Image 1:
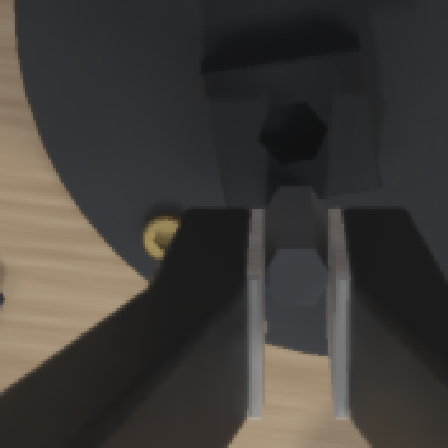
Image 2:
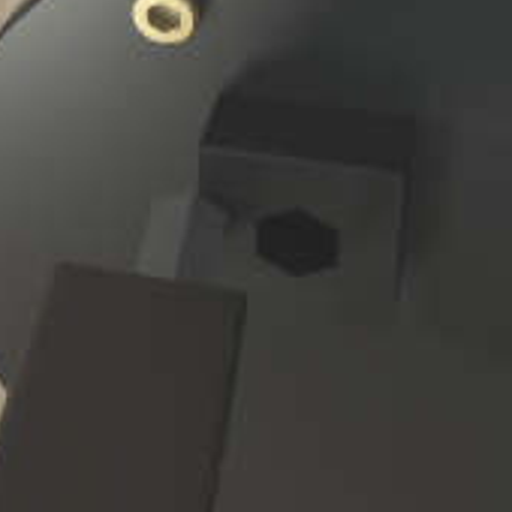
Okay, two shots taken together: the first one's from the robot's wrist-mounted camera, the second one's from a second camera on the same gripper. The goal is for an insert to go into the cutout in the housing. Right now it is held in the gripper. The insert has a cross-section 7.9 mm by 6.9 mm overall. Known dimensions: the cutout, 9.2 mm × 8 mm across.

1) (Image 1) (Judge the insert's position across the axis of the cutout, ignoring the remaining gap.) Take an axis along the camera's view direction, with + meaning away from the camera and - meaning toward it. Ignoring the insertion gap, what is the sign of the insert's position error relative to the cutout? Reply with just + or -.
+
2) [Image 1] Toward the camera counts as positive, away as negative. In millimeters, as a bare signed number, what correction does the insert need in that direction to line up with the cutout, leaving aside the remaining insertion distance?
11
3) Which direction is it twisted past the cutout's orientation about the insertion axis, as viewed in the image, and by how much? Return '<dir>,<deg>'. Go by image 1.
clockwise,10
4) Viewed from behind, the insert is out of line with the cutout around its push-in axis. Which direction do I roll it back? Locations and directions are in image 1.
Counterclockwise
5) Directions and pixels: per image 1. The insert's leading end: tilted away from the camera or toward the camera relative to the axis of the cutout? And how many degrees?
Away, 7°
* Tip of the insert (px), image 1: (295, 211)
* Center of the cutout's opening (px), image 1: (293, 133)
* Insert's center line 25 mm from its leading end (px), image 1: (296, 276)
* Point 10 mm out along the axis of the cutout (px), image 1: (295, 162)
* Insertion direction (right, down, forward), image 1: [-0.02, -0.39, 0.92]
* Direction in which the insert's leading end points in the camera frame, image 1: [0.00, -0.28, 0.96]
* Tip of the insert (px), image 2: (187, 221)
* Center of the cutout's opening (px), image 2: (297, 243)
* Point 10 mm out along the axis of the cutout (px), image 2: (272, 328)
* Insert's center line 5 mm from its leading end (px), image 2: (177, 262)
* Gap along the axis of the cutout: 1 mm
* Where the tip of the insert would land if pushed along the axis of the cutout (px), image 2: (189, 216)
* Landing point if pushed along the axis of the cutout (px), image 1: (294, 209)
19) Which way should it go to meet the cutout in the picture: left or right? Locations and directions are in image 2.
Right
